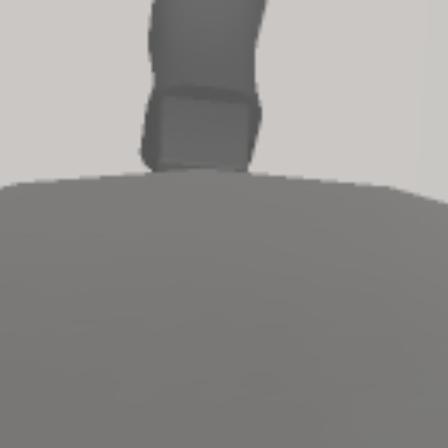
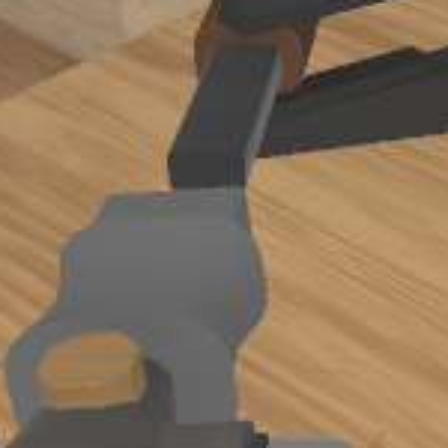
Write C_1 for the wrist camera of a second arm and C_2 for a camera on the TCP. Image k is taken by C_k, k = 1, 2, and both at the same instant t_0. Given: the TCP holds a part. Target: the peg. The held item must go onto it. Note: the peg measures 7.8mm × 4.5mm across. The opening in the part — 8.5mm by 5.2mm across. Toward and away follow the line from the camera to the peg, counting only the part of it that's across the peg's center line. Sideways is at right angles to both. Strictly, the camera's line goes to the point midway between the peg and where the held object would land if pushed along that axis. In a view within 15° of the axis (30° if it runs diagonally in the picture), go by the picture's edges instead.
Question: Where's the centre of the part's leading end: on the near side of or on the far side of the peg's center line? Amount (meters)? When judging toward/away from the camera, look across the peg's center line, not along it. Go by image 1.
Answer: 0.0000 m
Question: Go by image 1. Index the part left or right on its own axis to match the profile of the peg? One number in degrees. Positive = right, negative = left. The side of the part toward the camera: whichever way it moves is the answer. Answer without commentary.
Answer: -5
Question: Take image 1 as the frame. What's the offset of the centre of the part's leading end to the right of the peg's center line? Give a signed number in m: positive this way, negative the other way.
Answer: -0.0001
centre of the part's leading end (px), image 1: [196, 198]
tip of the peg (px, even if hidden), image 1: [197, 288]
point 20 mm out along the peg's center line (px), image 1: [197, 135]
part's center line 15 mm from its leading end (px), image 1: [202, 88]
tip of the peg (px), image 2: [206, 171]
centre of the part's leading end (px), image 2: [182, 234]
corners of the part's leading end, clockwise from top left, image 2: [104, 193], [245, 184], [259, 275], [122, 284]
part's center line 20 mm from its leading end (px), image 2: [134, 358]
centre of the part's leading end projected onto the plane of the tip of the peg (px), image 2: [206, 172]
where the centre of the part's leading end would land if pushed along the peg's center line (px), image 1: [196, 288]
